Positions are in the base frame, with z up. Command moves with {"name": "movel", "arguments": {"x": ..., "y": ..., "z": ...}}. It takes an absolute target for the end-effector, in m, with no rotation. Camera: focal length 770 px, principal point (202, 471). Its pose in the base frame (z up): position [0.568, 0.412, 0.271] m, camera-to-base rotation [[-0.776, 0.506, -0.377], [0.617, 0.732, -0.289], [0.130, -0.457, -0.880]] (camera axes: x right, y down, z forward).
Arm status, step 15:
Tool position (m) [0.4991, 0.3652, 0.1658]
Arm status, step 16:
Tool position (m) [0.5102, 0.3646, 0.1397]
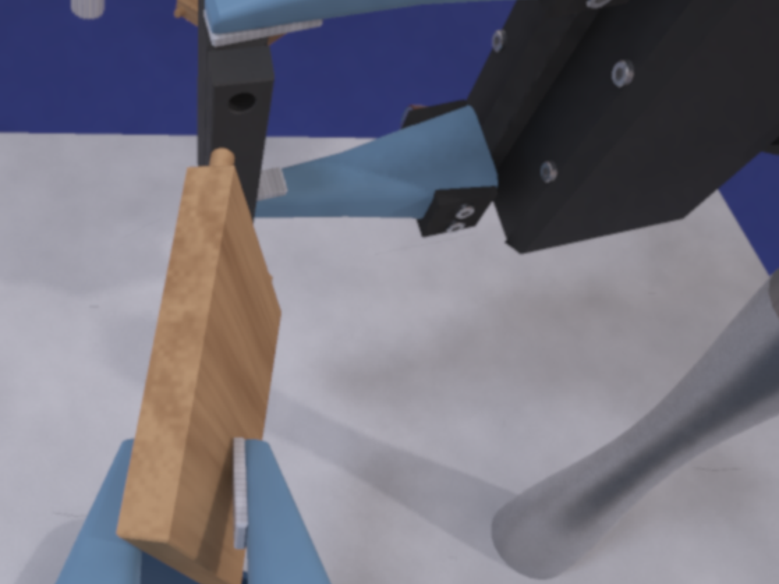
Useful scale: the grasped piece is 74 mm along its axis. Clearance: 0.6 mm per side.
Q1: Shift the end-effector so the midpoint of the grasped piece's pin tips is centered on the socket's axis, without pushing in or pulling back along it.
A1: {"name": "movel", "arguments": {"x": 0.5081, "y": 0.3640, "z": 0.1332}}
